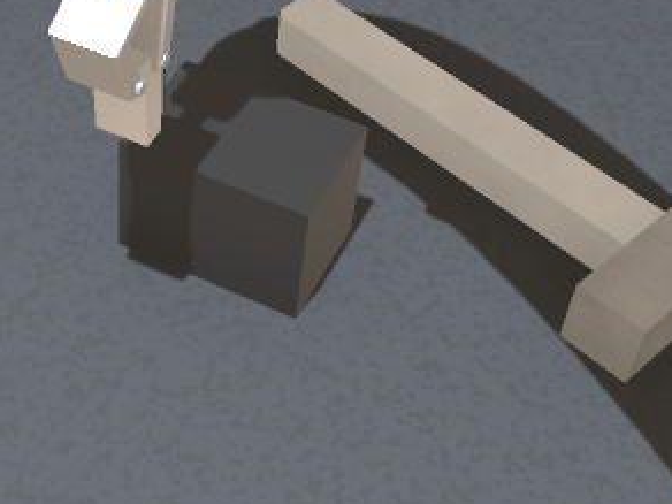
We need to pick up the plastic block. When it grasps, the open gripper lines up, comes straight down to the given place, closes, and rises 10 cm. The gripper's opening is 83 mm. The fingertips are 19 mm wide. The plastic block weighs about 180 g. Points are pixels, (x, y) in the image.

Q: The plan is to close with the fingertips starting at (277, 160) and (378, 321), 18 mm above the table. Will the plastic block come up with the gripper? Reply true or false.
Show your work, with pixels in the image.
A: Way in: a finger hits the plastic block at (273, 93).
Answer: false
